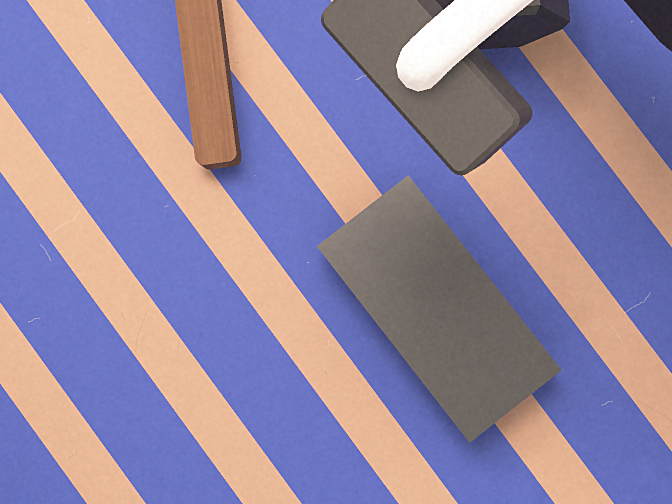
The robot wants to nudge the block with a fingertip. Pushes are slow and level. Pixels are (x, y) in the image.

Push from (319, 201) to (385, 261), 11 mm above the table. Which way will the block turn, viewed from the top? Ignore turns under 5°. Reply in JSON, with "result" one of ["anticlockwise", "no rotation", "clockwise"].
{"result": "no rotation"}
